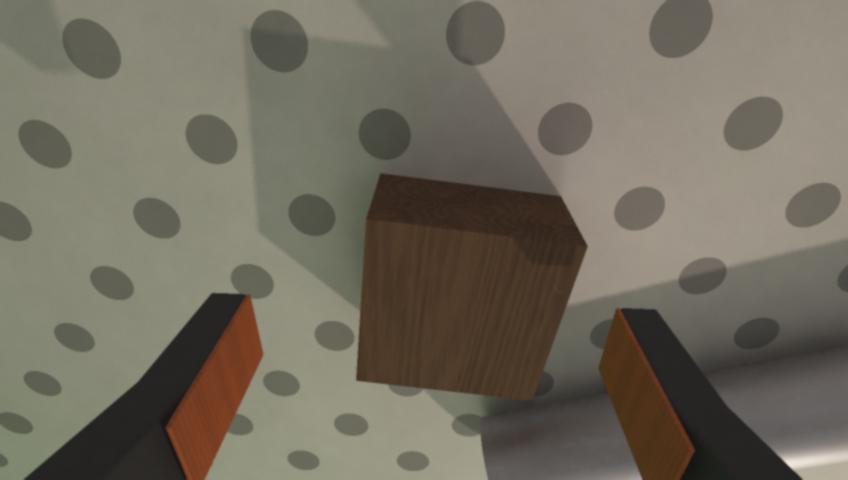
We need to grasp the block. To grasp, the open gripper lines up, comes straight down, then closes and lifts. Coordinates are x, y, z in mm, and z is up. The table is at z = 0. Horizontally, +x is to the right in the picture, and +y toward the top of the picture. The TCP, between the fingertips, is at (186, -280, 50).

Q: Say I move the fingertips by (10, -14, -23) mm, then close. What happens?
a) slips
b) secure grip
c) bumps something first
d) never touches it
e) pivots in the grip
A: b
